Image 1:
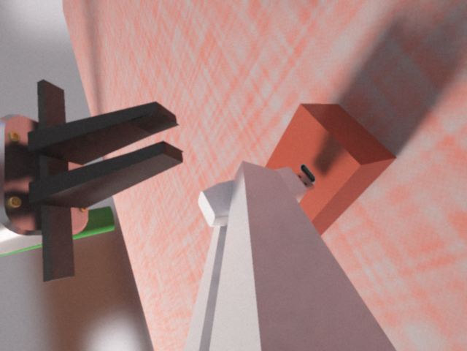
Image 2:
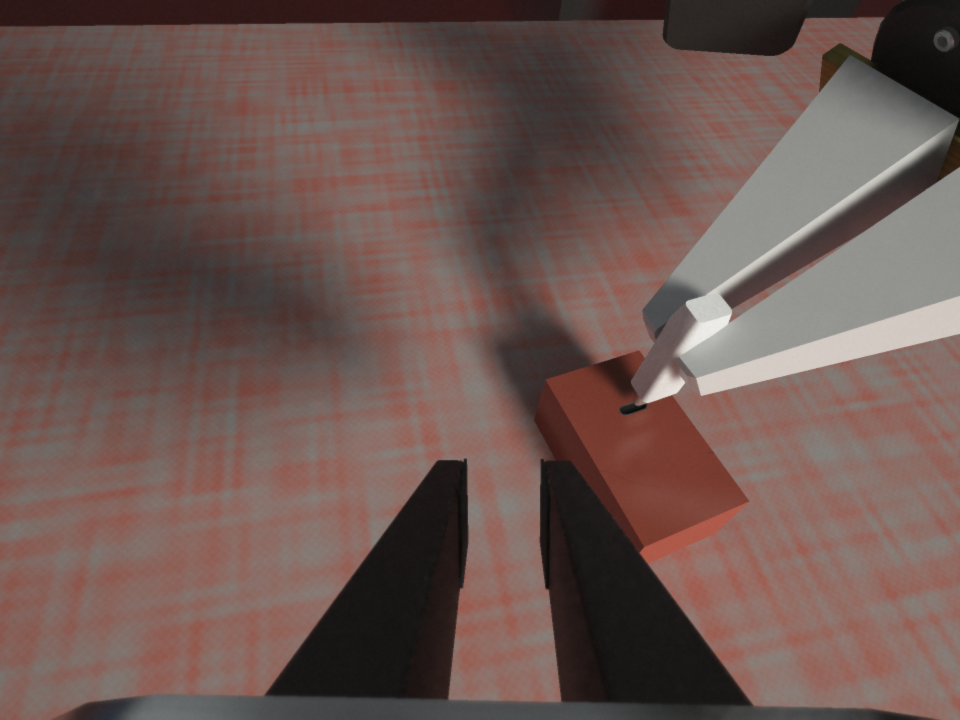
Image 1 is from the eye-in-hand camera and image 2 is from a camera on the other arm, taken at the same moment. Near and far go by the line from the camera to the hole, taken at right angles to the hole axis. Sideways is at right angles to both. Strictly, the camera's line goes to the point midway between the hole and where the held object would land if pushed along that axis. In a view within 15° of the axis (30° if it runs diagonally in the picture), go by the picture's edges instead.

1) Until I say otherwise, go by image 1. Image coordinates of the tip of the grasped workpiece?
[307, 180]
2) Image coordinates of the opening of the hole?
[307, 173]
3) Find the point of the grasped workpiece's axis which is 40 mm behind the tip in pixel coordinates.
[211, 207]
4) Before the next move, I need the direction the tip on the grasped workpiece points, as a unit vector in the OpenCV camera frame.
[0.84, -0.20, 0.51]
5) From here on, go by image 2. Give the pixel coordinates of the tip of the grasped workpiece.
[645, 399]
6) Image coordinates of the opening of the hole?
[633, 407]
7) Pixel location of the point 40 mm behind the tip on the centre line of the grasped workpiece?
[705, 312]
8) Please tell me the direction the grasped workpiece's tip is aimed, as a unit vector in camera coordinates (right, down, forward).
[-0.10, 0.55, 0.83]
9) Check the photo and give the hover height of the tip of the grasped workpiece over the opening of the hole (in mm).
2.8 mm
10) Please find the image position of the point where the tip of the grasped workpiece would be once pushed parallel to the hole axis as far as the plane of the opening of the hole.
[642, 404]
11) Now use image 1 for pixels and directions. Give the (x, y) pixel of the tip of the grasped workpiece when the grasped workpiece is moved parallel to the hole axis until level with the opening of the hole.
[312, 179]
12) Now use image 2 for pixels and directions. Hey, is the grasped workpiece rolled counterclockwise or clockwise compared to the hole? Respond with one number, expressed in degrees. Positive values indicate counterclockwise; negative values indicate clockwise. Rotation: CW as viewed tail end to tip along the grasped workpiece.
0
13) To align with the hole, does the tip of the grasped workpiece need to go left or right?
Left
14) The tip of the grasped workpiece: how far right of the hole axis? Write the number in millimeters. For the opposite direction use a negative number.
1.9
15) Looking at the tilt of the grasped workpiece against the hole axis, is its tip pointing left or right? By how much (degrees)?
Left, 4°
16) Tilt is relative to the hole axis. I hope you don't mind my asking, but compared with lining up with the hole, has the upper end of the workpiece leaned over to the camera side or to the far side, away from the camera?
Camera side
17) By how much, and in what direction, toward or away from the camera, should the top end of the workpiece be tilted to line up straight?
2° away from the camera
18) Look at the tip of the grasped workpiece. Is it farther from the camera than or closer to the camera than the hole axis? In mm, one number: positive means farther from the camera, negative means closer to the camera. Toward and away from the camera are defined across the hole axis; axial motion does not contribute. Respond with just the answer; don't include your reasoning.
2.5
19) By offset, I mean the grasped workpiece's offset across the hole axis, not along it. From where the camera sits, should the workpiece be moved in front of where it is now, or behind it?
in front
